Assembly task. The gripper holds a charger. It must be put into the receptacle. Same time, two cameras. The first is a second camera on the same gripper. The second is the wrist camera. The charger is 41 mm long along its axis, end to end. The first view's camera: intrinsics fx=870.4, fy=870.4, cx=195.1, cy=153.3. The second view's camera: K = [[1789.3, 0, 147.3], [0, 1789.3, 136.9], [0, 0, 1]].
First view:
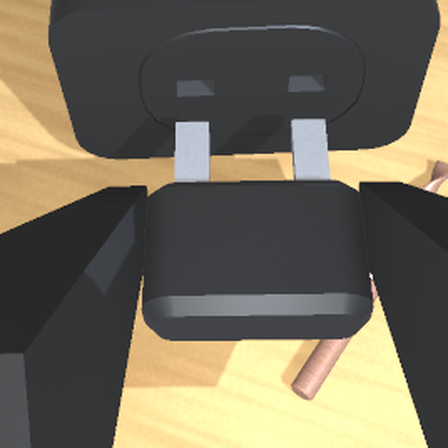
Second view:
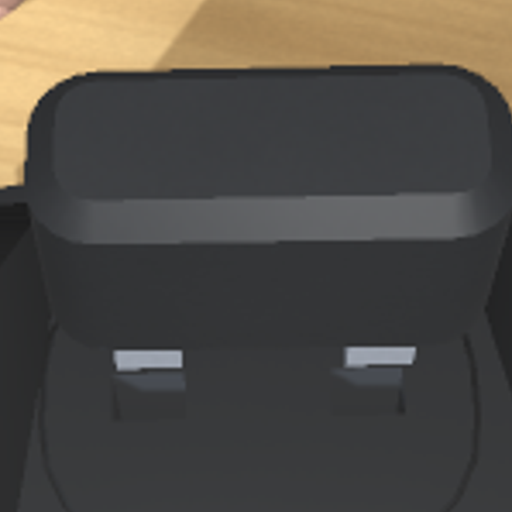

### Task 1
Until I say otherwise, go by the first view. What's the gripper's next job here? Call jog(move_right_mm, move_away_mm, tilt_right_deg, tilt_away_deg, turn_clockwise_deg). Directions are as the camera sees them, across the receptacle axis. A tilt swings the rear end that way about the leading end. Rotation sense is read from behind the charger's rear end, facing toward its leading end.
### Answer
jog(0.8, -0.9, 1, 2, 0)
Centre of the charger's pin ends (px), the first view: (249, 124)
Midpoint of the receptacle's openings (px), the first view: (251, 85)
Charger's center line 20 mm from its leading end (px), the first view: (253, 215)
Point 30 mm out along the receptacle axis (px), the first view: (260, 221)
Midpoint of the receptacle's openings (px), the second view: (257, 394)
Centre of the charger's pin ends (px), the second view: (263, 349)
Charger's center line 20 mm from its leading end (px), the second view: (266, 258)
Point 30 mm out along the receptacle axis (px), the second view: (252, 254)
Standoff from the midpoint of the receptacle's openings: 8.5 mm
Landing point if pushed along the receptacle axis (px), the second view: (264, 385)
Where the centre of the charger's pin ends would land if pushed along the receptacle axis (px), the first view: (247, 89)
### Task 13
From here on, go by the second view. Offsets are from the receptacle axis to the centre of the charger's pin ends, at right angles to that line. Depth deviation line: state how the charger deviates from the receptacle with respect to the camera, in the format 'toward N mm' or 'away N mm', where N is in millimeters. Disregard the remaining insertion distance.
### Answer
away 1.0 mm
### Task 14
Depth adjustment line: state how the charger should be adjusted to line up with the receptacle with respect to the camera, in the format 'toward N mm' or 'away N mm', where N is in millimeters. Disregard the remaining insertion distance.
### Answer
toward 1.0 mm
